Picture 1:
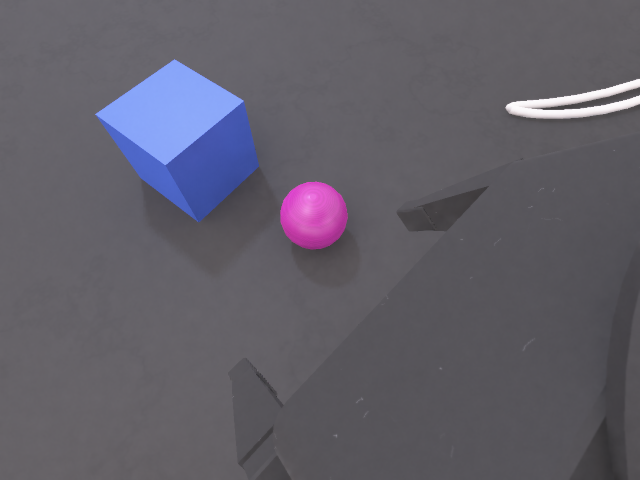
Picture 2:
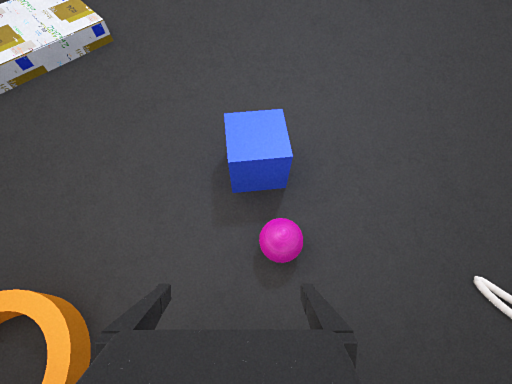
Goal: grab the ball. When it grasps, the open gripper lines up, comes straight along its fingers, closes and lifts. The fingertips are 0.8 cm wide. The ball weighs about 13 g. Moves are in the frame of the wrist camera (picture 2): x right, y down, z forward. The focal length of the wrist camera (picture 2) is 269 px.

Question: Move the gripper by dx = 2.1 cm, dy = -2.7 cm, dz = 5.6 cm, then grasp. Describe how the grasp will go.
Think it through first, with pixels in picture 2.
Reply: Open fingertips: (219, 232) and (314, 232)
Their height above the table: 1.9 cm
Way in: clear.
The fingers overlap it by 1.9 cm from their tips.
Width at the pads: 3.4 cm
Once gripped, the pads press on it about 5° from head-on.
Weight: about 13 g
Center of mass: (281, 240)
The pads can hold that.
Answer: It's held firmly, and lifts cleanly.
